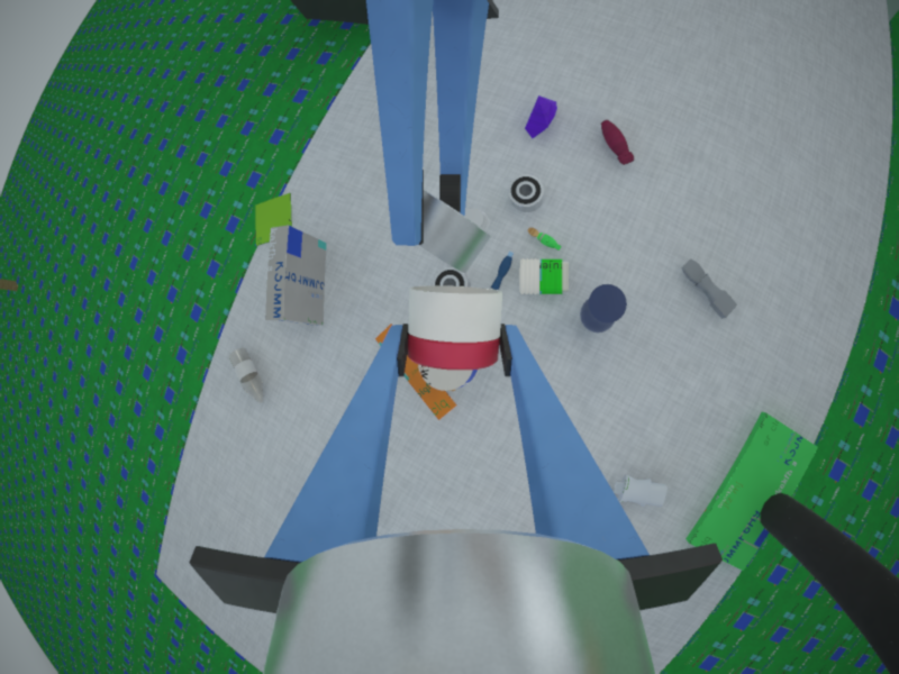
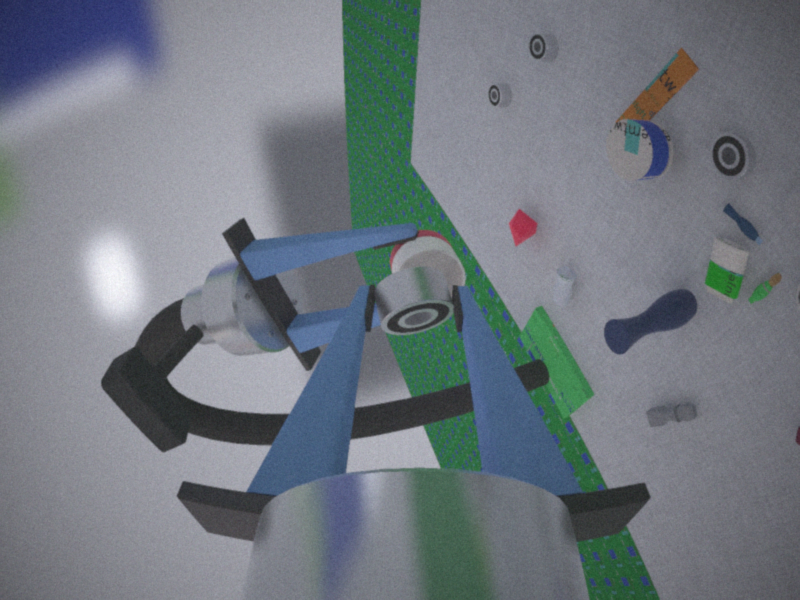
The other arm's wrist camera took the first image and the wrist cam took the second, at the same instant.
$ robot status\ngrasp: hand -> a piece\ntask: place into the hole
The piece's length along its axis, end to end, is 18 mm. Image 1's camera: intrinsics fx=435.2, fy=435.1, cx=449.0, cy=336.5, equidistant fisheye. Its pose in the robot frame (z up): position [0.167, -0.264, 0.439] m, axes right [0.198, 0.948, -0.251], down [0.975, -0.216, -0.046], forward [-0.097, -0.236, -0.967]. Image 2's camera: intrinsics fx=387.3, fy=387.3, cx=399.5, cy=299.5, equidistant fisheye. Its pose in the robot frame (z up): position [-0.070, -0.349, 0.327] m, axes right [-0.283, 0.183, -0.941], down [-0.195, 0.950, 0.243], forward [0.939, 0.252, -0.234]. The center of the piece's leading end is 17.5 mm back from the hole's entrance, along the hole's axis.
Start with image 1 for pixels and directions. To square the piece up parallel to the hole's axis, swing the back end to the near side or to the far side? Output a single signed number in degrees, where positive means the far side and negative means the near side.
+4
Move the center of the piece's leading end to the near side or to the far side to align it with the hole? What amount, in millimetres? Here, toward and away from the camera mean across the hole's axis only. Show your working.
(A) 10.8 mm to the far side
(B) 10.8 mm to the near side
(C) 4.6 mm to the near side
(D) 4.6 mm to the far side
Image 1: leading end at [428, 247], hole at [456, 289]
Image 2: leading end at [409, 287], hole at [430, 282]
Let g be the gap along the axis, d the offset away from image 1's camera, and s the offset to the right in image 1
s ≈ -12.4 mm
In image 1 it looks 16.5 mm out along the axis: 1.0 g + 0.08 d = 16.5
In image 2 it looks -10.9 mm across the axis (right is positive): 1.0 d + 0.01 s = -10.9
Solving: g = 17.4 mm, d = -10.8 mm
Final answer: A
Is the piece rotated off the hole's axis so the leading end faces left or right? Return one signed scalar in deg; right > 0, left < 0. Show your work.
Leading end at [428, 247]
10 mm back along its center line: [441, 227]
If it were straight, that would be at [429, 223]
The difference has a component of 13.0 px right
At about 2.49 px/mm, that's 13.0 / 2.49 = 5.2 mm
Its back end leans asin(5.2 / 10) = 31° that way, so its leading end points left
Final answer: -31
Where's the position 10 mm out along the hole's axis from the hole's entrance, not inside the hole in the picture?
[457, 266]
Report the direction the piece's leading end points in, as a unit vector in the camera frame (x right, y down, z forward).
[-0.56, 0.80, 0.21]
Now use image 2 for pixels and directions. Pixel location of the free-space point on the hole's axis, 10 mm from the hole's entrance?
[434, 291]
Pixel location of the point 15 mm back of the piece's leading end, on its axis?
[416, 313]
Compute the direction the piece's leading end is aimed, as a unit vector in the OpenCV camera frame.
[-0.23, -0.87, 0.44]
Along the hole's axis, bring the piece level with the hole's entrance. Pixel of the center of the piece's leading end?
[405, 271]
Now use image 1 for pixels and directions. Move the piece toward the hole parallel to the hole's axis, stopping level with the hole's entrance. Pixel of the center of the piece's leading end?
[426, 290]
